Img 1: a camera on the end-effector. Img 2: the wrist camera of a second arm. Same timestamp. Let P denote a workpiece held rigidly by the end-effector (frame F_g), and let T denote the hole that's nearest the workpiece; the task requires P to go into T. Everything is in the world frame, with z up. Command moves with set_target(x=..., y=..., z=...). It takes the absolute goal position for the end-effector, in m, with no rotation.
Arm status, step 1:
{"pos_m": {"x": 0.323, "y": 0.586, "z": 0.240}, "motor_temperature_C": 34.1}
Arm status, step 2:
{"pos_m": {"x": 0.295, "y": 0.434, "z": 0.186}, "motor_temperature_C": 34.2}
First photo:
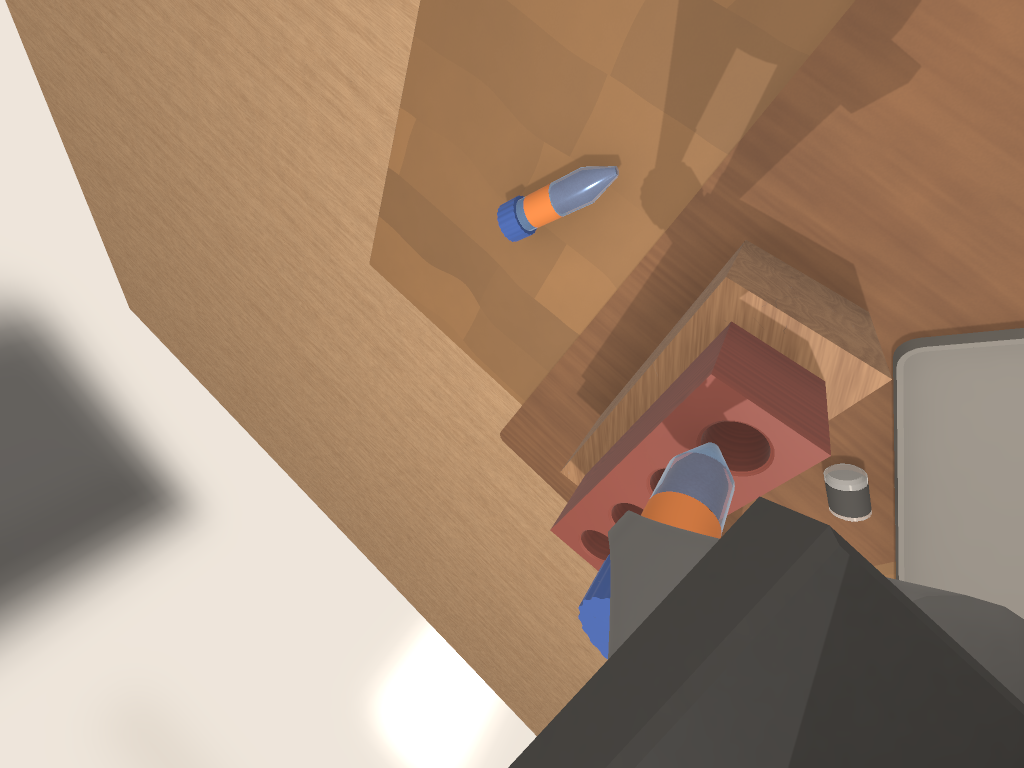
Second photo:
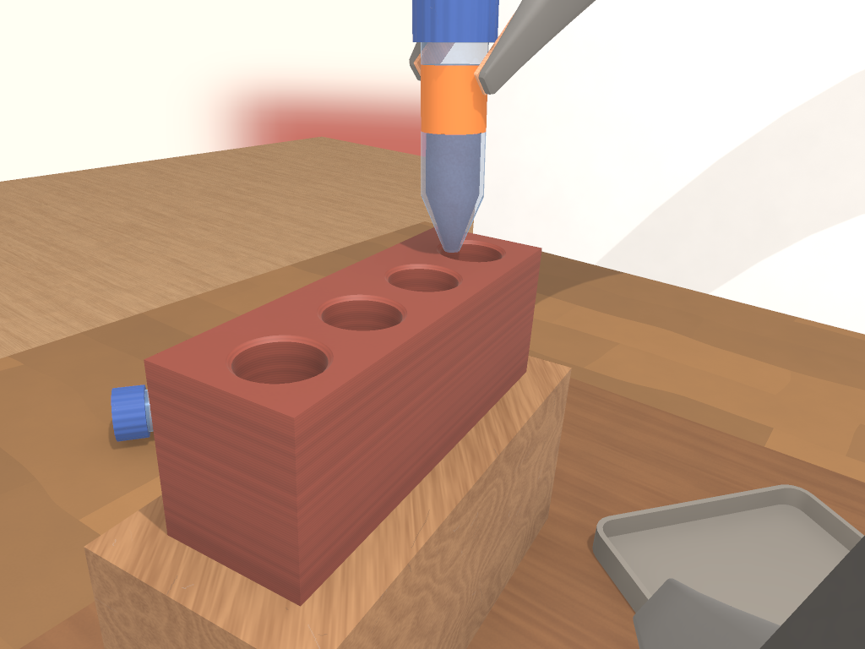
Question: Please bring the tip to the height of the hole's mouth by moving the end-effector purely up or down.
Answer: set_target(x=0.295, y=0.434, z=0.186)
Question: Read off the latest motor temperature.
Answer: 34.2 C
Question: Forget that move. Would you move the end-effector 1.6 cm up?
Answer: set_target(x=0.295, y=0.434, z=0.202)
